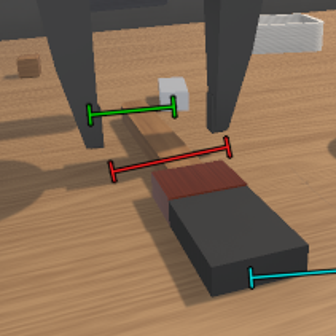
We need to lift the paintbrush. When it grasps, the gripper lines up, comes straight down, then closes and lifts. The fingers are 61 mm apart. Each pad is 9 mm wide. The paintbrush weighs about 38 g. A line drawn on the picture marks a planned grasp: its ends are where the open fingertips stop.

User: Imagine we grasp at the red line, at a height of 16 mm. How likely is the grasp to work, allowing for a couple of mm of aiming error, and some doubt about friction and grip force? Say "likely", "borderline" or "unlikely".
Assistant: unlikely
